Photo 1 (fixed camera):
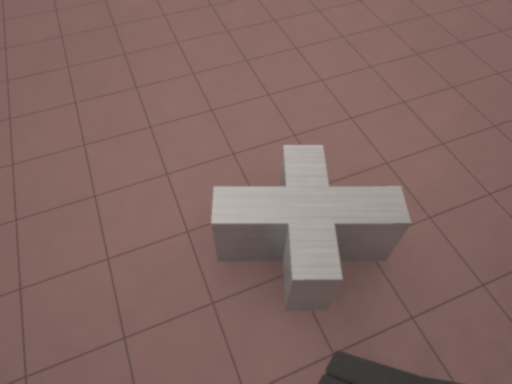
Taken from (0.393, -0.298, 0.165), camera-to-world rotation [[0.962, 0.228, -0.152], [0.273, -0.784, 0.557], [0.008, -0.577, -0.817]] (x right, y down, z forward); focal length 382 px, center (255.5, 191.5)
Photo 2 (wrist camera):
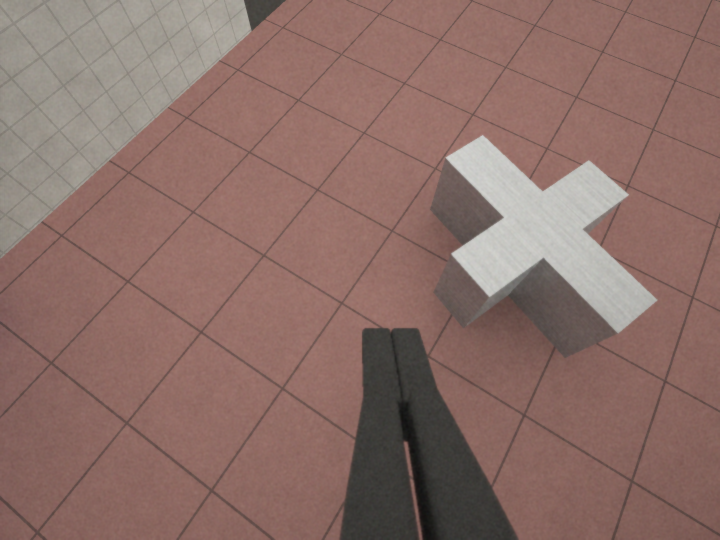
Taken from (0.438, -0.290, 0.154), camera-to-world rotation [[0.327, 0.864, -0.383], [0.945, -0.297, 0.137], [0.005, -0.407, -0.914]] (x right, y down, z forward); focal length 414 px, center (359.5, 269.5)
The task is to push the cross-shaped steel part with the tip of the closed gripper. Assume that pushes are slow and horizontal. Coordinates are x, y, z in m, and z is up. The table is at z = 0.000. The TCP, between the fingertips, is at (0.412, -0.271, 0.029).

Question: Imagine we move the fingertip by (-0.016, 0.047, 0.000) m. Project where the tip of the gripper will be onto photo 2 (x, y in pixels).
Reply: (504, 255)

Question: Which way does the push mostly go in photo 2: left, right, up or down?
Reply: right

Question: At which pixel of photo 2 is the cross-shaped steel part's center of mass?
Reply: (524, 247)

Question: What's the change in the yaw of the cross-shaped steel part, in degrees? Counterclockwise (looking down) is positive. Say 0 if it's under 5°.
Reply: 0

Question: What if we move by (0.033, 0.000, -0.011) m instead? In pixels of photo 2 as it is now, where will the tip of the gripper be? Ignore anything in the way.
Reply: (426, 455)

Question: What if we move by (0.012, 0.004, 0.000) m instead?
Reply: (418, 376)

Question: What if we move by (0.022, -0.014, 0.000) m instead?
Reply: (371, 434)

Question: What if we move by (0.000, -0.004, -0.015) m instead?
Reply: (374, 359)
